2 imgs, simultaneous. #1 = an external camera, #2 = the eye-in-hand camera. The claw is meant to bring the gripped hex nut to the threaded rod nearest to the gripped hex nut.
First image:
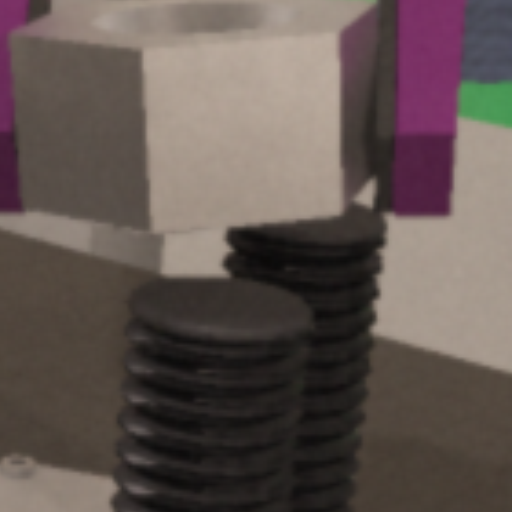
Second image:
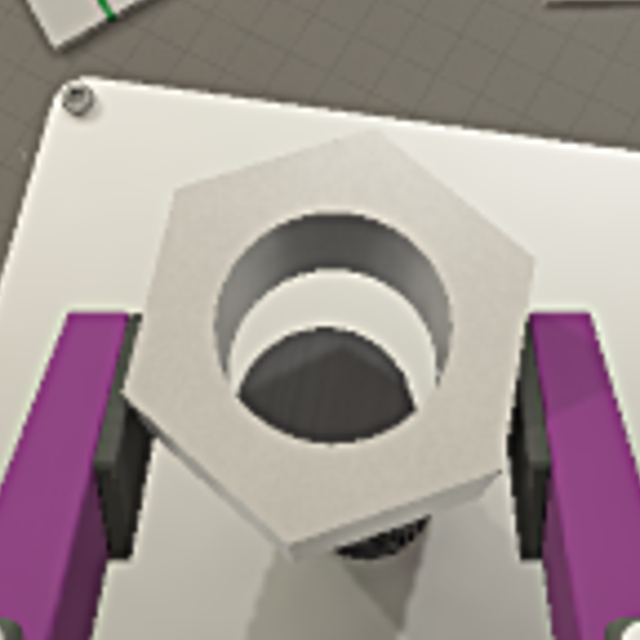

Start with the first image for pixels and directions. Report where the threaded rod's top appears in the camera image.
[221, 301]
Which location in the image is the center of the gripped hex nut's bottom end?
[203, 191]
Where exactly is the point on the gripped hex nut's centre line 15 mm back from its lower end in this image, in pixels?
[198, 64]
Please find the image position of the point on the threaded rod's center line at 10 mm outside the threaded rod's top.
[228, 221]
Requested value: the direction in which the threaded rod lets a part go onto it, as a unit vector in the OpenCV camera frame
[-0.08, 0.90, 0.42]
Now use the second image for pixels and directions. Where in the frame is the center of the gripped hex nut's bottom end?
[332, 370]
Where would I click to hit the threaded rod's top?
[321, 414]
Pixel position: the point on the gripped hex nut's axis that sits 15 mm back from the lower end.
[333, 338]
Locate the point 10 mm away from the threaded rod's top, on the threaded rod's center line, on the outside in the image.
[309, 396]
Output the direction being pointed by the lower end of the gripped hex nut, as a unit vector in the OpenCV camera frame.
[-0.03, 0.33, 0.94]
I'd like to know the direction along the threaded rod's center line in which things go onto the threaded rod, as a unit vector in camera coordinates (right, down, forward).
[0.10, 0.34, 0.93]
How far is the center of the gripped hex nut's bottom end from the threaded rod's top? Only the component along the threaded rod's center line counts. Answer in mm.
13.9 mm
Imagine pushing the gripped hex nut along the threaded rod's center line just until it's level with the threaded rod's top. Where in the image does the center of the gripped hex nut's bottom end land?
[346, 397]
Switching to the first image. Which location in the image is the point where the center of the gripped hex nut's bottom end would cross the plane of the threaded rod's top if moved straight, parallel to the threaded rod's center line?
[193, 303]
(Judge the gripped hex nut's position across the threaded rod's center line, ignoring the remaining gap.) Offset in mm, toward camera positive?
1.9 mm
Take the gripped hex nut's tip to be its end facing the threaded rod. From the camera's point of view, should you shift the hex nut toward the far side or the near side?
The far side
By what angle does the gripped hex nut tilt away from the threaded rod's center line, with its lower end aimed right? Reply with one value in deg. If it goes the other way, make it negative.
7
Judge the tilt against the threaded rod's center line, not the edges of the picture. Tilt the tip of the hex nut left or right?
Left
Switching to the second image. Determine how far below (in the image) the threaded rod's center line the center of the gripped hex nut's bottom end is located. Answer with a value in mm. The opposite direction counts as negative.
-2.0
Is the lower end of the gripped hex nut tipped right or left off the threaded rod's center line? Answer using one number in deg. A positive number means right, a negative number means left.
-8
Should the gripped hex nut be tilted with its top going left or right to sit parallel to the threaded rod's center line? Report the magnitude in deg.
8° left
